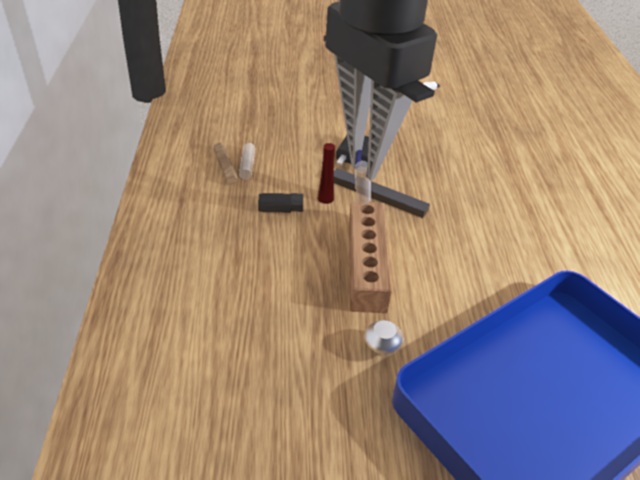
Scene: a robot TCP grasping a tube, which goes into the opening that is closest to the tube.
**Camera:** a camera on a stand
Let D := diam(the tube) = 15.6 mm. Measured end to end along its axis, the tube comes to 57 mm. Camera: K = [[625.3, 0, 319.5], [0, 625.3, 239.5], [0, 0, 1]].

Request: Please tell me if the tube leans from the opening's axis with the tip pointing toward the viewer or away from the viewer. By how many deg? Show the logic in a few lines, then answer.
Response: If it were straight, the tube would be seen about 51° from end-on
It's seen about 34° from end-on
Its top leans 51 - 34 = 17° toward the viewer, so its tip points away from the viewer
=> Away, 17°
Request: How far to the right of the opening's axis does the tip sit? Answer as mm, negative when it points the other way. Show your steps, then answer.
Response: Tip at [363, 199], opening at [367, 209]
Gap along the axis ≈ 13.2 mm
Pushed straight in, it lands at [362, 208]
Its miss has a component of 5.3 px to the left
Scale that way ≈ 0.91 px/mm
Offset = 5.3 / 0.91 = 5.8 mm
=> -5.8
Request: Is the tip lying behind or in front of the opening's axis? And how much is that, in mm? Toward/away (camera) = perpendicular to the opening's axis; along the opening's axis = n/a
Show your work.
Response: Tip at [363, 199], opening at [367, 209]
Gap along the axis ≈ 13.2 mm
Pushed straight in, it lands at [362, 208]
Its miss has a component of 0.3 px away from the viewer
Scale that way ≈ 0.58 px/mm
Offset = 0.3 / 0.58 = 0.5 mm
=> Behind, 0.5 mm
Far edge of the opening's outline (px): [368, 204]
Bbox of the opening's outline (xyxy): [360, 204, 374, 214]
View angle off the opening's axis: 50°
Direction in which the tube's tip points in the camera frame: [0.08, 0.51, 0.86]
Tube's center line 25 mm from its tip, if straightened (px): [365, 181]
